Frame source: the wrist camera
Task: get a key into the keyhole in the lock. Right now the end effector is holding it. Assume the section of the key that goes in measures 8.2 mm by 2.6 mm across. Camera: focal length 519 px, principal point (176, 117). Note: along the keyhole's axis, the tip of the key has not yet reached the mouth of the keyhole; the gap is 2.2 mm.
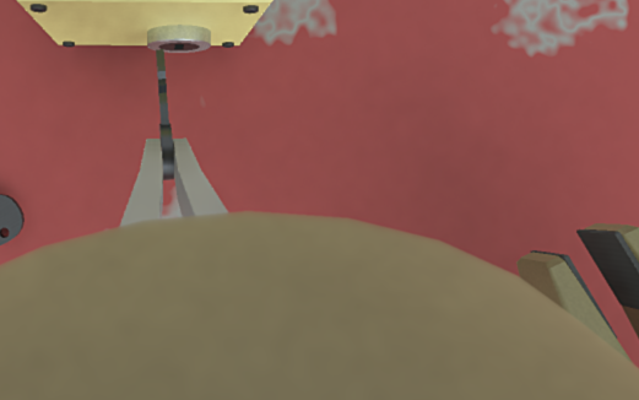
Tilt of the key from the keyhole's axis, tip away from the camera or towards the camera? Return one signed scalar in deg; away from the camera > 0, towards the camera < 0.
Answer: -1
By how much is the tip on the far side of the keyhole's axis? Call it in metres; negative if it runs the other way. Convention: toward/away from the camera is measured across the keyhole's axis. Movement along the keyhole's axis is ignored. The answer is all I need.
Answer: -0.0054
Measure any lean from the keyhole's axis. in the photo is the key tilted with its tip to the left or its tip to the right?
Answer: left
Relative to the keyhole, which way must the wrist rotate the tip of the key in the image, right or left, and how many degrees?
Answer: Right, 4 degrees
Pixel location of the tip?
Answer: (159, 50)
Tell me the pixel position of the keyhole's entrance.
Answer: (179, 46)
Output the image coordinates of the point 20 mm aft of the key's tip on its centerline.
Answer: (163, 109)
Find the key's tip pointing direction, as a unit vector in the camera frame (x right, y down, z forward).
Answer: [-0.07, -1.00, 0.05]
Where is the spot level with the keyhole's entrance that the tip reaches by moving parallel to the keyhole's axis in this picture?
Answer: (159, 43)
